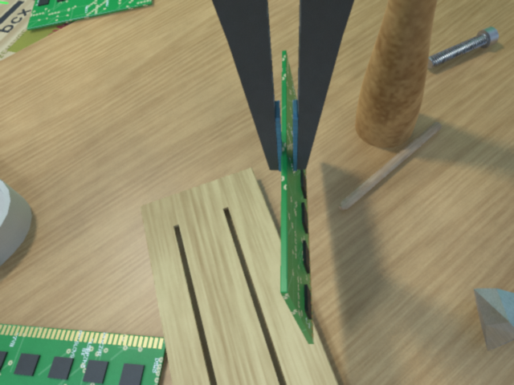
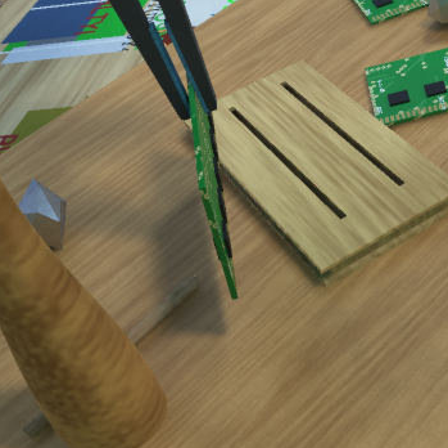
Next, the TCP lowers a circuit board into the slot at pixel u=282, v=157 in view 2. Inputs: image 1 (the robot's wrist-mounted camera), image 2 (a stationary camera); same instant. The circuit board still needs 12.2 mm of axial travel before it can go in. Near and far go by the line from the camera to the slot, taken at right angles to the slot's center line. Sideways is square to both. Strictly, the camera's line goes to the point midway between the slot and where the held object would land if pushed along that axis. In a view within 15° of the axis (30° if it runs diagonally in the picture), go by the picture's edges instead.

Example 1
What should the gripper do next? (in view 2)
Tilt the circuit board's rear end 6° left and 6° away from the camera, pivoting on its lower end. Turn it 20° counterclockwise, as seen from its rear end. Shift the circuit board 22 mm right and 26 mm away from the camera. Then push it straight in.
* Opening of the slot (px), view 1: (258, 307)
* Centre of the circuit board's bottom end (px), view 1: (306, 219)
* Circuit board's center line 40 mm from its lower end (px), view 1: (285, 146)
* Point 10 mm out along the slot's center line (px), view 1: (254, 300)
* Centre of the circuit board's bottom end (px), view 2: (221, 195)
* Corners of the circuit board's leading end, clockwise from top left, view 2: (207, 116), (212, 115), (237, 293), (231, 294)
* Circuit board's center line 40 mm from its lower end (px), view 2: (191, 90)
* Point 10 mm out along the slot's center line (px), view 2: (273, 134)
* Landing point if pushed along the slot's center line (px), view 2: (234, 225)
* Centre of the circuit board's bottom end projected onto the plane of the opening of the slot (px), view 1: (306, 233)
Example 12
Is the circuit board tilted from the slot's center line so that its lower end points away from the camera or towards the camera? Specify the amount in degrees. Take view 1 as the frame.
Towards, 7°
